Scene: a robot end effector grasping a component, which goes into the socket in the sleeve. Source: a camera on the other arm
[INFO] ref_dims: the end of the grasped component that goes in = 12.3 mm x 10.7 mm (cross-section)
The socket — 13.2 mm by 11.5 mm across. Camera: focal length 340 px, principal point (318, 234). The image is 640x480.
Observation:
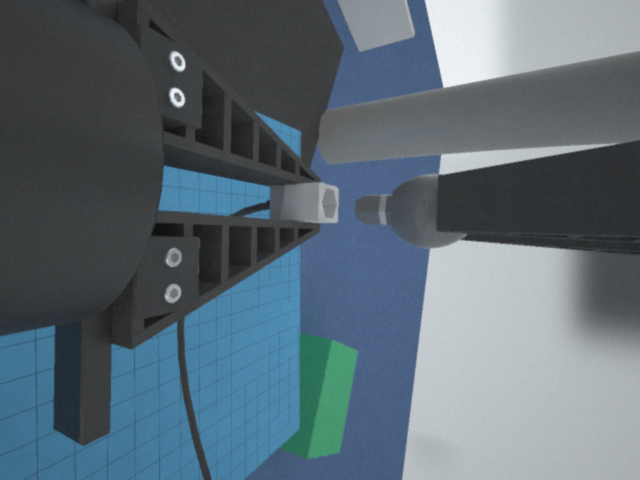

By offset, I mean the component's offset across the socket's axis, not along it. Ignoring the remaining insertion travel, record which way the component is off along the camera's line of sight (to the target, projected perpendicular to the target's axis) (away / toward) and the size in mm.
Away, 4.0 mm

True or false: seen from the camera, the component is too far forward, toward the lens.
False

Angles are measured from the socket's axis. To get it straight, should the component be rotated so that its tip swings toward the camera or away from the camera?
Away from the camera

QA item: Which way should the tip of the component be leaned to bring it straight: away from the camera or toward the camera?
The tip should be leaned 4° away from the camera.

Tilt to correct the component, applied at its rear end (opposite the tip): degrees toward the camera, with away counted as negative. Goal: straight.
4°

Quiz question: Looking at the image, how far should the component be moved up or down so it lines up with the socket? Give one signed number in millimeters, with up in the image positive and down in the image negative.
+2.4 mm

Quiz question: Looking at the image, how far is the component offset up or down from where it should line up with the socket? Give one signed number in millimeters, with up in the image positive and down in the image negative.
-2.4 mm

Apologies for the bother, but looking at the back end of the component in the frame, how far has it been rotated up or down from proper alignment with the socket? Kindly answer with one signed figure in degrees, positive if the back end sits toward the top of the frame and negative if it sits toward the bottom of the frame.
-2°
